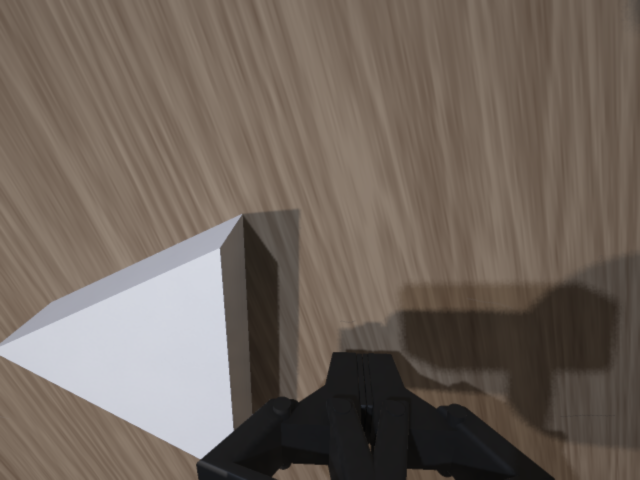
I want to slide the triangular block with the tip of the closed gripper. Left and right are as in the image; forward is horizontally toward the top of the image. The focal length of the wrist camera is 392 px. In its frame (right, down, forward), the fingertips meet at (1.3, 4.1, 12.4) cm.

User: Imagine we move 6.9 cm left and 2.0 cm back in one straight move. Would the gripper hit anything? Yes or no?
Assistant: Yes

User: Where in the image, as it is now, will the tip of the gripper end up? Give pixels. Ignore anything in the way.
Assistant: (156, 410)

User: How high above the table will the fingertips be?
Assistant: 1.0 cm
